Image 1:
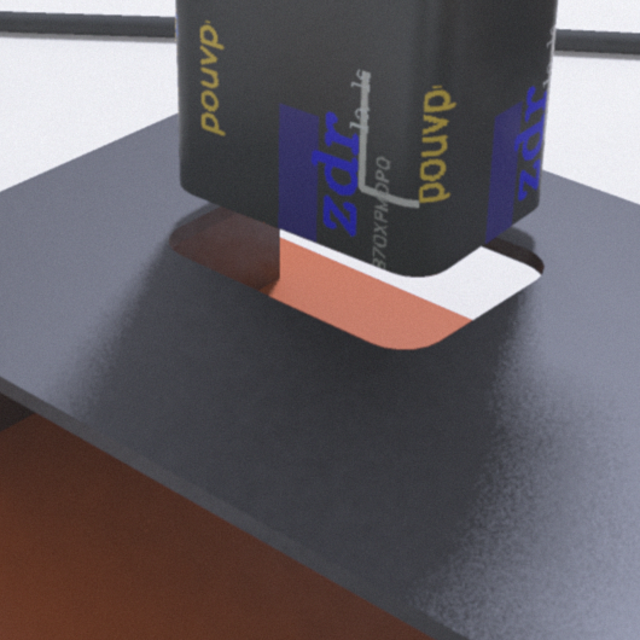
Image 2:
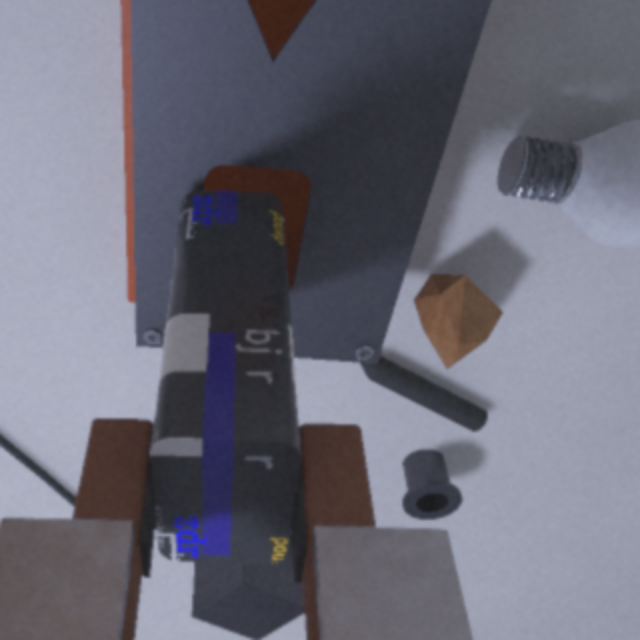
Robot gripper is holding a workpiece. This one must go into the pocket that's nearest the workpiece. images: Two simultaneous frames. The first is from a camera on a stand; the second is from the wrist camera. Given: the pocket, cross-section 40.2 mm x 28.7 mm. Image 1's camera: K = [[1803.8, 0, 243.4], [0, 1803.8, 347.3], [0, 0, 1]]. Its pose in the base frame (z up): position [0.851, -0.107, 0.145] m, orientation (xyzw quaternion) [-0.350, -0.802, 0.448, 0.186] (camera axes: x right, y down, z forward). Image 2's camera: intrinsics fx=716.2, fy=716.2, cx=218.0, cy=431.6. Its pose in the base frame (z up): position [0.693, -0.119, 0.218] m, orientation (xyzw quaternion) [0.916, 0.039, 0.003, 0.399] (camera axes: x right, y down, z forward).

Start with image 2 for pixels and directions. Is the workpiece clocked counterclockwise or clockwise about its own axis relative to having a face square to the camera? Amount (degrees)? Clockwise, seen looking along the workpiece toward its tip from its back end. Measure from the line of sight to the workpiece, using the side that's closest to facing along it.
0°

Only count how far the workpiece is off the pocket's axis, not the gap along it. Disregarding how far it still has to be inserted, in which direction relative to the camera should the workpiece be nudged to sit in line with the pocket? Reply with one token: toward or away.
toward

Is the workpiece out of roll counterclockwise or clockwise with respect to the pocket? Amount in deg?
counterclockwise, 4°

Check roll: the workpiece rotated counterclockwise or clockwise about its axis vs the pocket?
counterclockwise

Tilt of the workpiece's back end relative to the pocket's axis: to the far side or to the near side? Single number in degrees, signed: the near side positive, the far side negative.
1

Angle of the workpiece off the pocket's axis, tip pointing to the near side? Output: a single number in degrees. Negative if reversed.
-1

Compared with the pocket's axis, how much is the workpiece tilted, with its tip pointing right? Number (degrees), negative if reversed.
0

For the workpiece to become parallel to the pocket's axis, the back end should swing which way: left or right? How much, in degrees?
0°

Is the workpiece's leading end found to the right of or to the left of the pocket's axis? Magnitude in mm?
left, 5.9 mm
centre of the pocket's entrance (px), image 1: [353, 252]
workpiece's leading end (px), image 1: [357, 191]
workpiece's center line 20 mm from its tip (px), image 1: [362, 37]
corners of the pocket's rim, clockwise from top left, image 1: [150, 241], [307, 162], [562, 262], [409, 359]
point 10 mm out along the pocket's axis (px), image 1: [355, 176]
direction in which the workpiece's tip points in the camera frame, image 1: [0.00, 0.84, 0.54]
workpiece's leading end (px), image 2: [230, 255]
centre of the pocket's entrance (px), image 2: [251, 235]
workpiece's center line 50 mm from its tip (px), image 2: [227, 373]
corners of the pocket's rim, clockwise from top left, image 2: [205, 162], [314, 172], [291, 297], [197, 290]
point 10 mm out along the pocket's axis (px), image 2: [251, 255]
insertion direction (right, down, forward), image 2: [0.03, -0.73, 0.68]
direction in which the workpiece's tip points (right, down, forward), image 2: [0.03, -0.72, 0.69]
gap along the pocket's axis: 4.5 mm
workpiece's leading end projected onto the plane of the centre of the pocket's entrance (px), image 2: [230, 246]
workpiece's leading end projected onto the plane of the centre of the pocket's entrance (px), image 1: [356, 224]

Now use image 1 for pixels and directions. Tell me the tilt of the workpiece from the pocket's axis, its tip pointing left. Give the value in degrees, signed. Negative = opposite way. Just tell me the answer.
1
